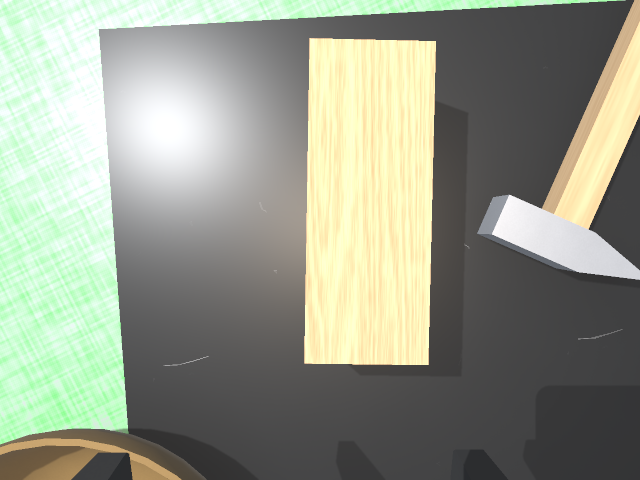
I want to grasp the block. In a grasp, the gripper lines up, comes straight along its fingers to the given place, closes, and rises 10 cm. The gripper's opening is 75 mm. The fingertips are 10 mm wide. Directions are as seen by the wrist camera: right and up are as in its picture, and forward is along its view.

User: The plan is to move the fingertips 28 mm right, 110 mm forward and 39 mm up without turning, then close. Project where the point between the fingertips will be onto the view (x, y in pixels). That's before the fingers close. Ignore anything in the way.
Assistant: (367, 270)

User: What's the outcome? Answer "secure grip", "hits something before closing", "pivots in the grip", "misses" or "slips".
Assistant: secure grip
